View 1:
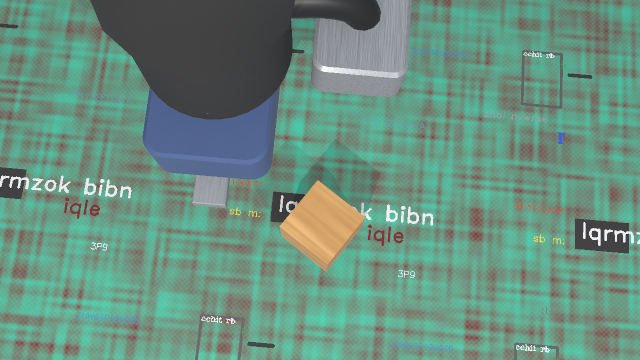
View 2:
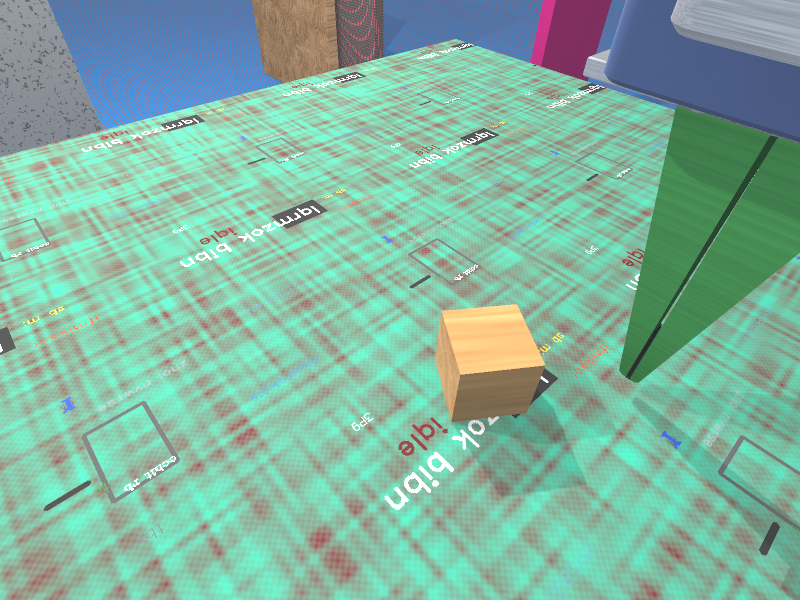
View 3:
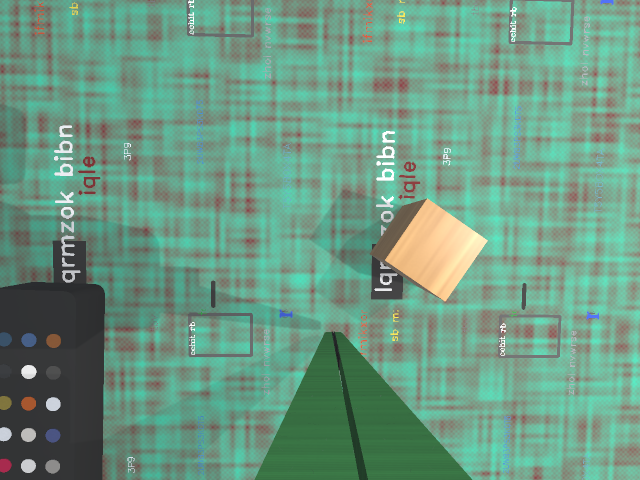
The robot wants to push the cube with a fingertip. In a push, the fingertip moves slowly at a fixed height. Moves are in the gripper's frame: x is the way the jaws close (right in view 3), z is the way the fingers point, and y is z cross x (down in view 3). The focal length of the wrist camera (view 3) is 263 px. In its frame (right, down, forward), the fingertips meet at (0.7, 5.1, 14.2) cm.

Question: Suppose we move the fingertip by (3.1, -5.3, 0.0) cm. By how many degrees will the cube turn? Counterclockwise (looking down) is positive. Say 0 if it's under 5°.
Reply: -33

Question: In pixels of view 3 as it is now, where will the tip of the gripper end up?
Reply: (392, 237)

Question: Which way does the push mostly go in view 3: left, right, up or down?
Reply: up

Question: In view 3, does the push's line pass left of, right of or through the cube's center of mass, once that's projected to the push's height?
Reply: Left of it
